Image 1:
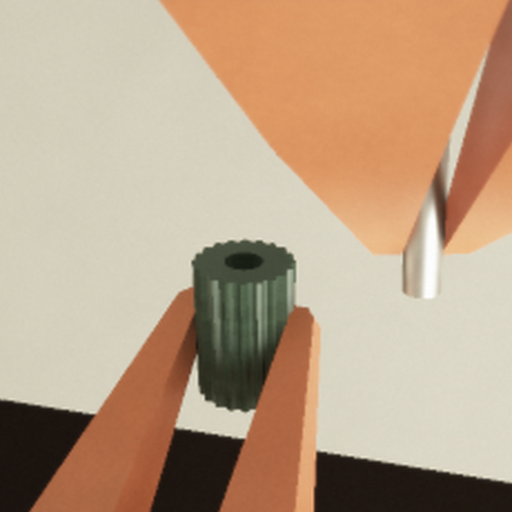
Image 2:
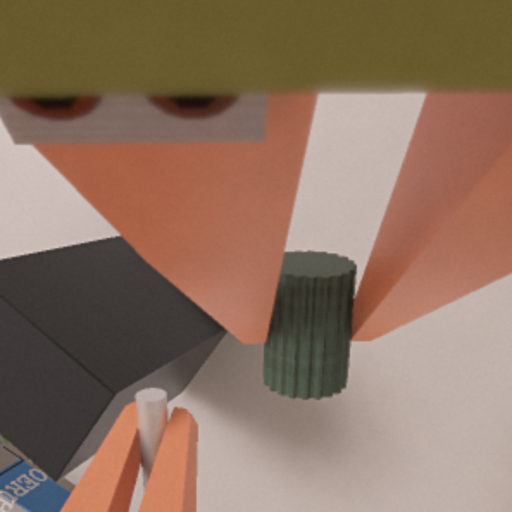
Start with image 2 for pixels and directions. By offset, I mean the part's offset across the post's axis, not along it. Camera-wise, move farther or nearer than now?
Nearer

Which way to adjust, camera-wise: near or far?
Near.

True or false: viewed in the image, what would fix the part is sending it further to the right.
False

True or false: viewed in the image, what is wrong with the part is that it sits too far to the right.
True
